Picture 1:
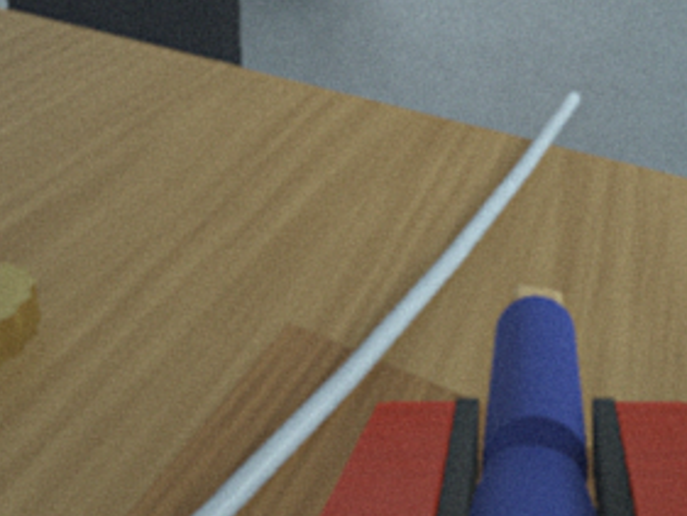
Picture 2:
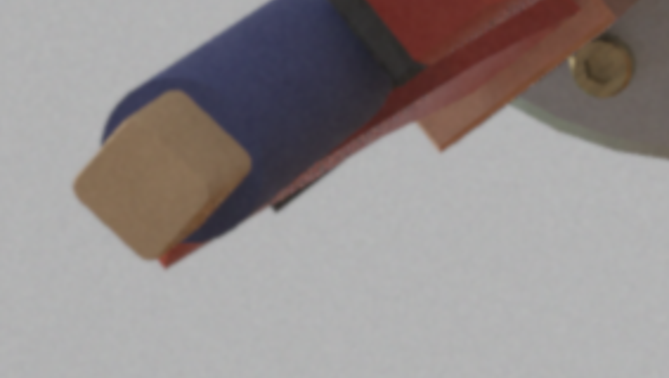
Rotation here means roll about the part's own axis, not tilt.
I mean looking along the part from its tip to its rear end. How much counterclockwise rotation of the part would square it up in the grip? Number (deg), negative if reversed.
-8.7
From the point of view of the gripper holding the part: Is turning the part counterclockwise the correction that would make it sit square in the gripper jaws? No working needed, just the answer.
yes
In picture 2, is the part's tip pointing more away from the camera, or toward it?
toward
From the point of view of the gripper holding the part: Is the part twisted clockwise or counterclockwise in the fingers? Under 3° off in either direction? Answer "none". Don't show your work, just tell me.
clockwise
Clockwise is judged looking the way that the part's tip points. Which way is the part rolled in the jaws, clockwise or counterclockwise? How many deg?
clockwise, 8.7°
